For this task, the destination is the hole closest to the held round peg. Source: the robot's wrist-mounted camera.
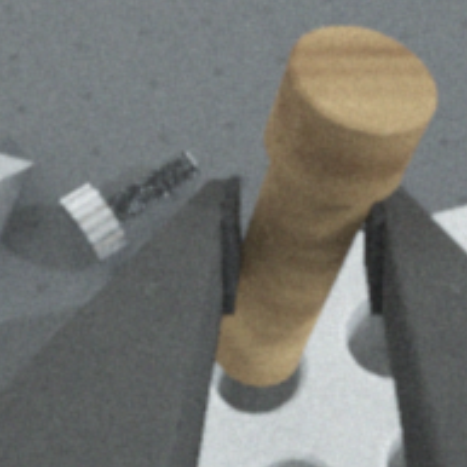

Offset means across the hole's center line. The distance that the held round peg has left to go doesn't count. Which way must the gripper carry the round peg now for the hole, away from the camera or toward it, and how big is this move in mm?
Away from the camera, 1.1 mm.
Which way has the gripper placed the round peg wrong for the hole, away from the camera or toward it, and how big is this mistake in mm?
Toward the camera, 1.1 mm.
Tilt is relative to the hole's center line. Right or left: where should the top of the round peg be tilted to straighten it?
left
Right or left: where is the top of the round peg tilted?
right
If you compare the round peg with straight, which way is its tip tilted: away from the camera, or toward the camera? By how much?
Toward the camera, 11 degrees
